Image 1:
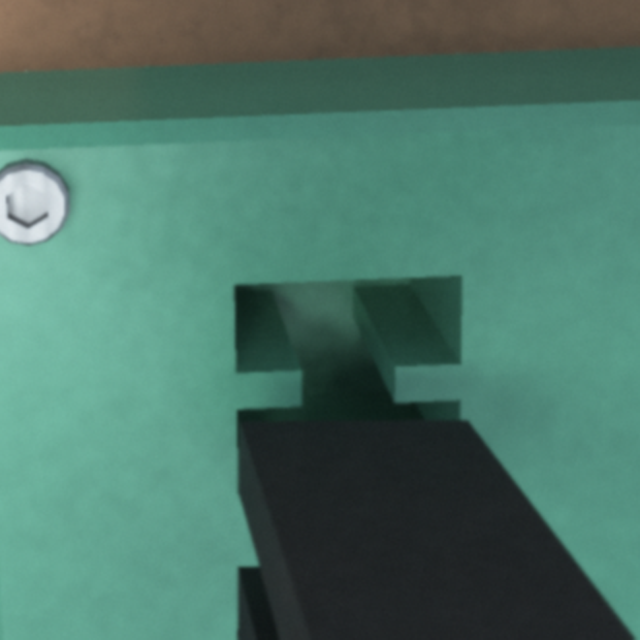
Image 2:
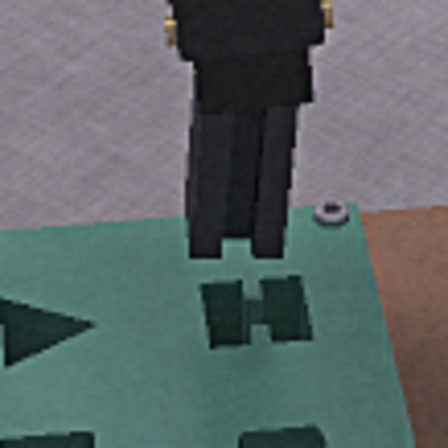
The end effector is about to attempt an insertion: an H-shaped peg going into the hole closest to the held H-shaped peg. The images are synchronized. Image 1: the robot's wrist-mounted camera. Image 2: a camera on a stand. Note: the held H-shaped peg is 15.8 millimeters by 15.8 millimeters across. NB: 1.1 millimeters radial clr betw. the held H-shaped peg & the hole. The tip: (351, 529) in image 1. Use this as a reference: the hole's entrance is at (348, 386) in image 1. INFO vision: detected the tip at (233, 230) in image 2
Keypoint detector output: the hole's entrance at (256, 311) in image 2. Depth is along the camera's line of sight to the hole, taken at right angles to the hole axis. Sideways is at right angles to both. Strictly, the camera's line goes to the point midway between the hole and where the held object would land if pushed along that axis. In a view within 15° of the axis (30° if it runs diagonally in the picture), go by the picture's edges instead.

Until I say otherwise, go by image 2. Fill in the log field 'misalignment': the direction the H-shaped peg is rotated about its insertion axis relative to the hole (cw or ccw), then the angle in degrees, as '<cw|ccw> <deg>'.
cw 2
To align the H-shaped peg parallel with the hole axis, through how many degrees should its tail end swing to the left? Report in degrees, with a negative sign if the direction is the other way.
5
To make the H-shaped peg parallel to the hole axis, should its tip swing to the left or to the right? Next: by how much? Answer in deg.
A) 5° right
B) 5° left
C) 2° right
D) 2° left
A
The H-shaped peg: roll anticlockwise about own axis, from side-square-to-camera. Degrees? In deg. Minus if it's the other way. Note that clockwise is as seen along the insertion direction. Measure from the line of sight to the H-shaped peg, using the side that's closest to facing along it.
8
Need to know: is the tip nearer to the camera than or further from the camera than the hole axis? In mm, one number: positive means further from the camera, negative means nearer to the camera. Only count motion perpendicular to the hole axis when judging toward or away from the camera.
2
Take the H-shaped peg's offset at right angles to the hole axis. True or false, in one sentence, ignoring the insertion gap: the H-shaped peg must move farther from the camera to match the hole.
False, it must not move farther from the camera.
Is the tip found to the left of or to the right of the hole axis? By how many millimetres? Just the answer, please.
4 mm left
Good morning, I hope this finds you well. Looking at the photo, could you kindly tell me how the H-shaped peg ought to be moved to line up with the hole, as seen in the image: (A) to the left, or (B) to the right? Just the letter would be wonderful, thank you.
B
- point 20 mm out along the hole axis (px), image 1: (402, 511)
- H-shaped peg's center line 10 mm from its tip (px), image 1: (382, 598)
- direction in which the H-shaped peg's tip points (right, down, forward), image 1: [-0.02, -0.13, 0.99]
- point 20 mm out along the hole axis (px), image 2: (255, 219)
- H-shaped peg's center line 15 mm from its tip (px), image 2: (239, 159)
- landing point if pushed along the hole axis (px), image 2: (234, 303)
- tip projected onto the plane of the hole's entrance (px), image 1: (315, 428)
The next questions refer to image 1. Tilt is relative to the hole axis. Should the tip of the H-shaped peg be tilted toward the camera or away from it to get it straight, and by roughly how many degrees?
Toward the camera, 4°
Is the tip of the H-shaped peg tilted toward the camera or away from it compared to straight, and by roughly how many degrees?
Away from the camera, 4°
